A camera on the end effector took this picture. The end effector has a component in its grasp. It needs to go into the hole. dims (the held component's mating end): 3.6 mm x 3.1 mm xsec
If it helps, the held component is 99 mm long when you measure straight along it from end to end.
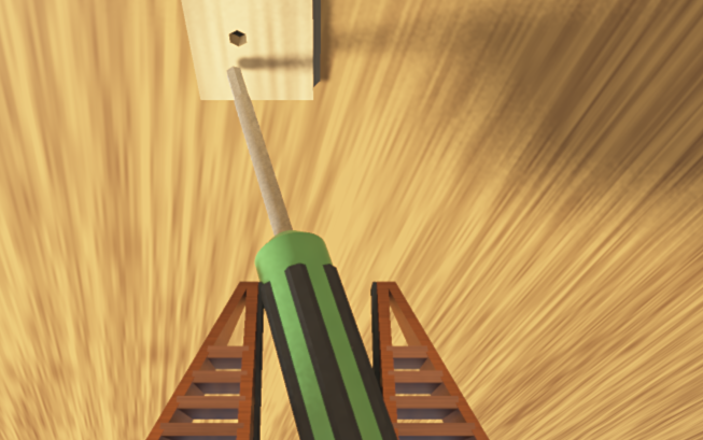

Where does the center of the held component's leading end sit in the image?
(233, 72)
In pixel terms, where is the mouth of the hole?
(237, 38)
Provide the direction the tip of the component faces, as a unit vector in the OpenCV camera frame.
[-0.27, -0.80, 0.54]
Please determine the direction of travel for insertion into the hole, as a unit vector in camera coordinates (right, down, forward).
[0.00, -0.83, 0.55]
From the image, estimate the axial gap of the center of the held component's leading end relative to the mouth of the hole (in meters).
0.0030 m
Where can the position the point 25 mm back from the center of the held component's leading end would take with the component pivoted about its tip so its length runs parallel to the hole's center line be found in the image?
(224, 152)
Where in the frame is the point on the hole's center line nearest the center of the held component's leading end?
(236, 46)
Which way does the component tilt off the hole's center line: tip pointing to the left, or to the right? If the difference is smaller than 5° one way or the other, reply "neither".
left
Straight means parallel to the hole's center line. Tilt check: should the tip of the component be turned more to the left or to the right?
right
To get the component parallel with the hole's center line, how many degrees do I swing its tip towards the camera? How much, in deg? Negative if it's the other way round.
+4
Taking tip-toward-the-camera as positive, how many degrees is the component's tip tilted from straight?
-4 degrees
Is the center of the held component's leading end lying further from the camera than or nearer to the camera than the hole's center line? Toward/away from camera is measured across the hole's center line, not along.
further
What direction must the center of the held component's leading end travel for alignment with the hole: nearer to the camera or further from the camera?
nearer
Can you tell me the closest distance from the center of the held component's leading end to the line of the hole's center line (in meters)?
0.0067 m
